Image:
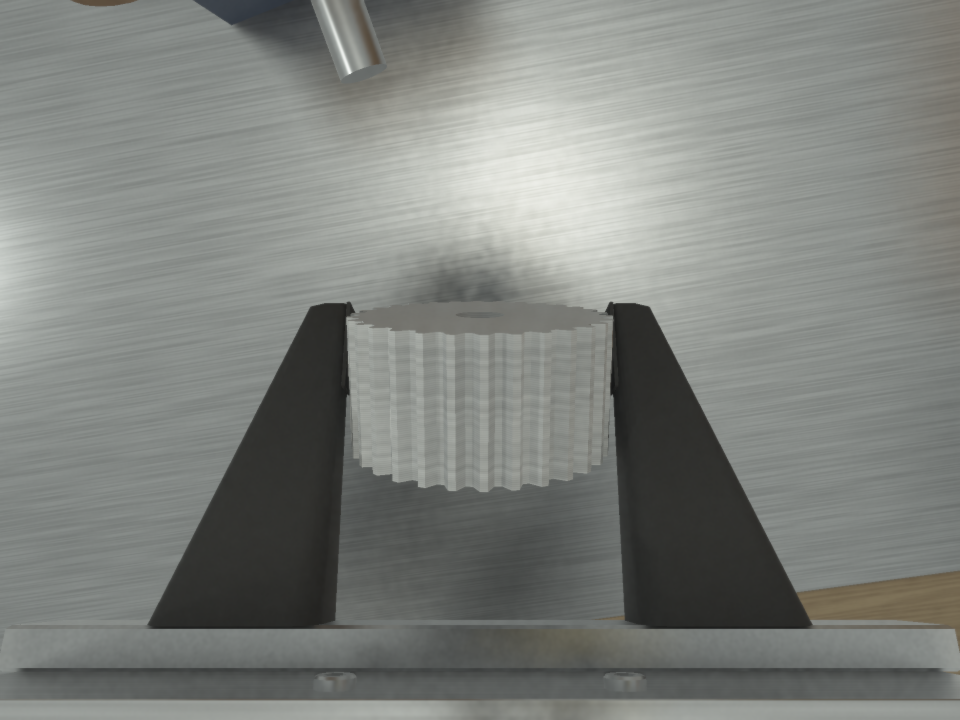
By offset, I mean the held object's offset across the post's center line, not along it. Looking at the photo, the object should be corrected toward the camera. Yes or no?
No
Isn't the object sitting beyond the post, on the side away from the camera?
No
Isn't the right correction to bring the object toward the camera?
No
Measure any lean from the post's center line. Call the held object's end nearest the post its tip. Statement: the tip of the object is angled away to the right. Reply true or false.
true
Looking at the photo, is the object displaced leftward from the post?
No
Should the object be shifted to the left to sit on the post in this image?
Yes
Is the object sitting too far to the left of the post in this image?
No
